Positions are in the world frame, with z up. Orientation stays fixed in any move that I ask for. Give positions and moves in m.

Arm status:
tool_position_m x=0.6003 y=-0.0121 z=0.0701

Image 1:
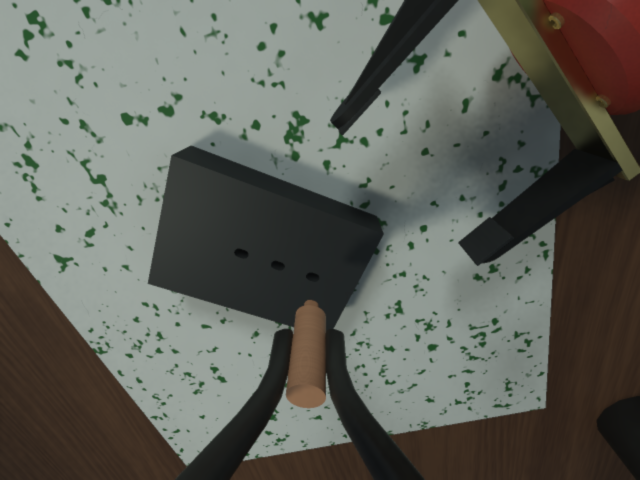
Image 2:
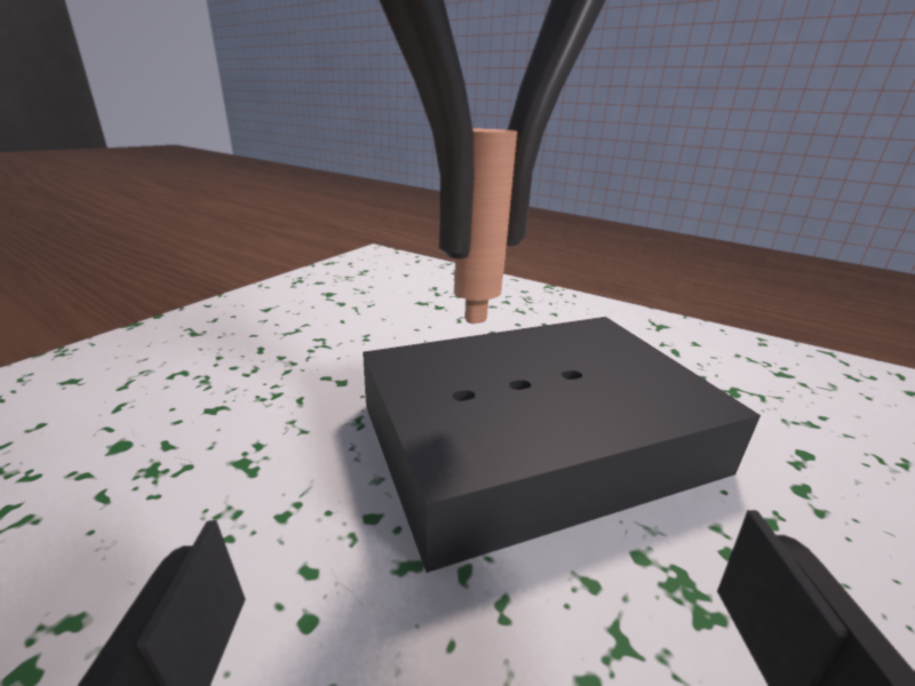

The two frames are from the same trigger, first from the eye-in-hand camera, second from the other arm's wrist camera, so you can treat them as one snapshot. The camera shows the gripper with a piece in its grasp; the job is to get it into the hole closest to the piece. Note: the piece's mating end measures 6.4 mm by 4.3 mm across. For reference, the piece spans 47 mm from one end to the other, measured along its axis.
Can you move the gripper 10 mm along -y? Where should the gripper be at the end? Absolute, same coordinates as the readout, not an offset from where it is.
x=0.6003 y=-0.0221 z=0.0701
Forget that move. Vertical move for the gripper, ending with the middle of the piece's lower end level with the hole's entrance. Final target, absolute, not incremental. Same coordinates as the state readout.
x=0.6003 y=-0.0121 z=0.0437
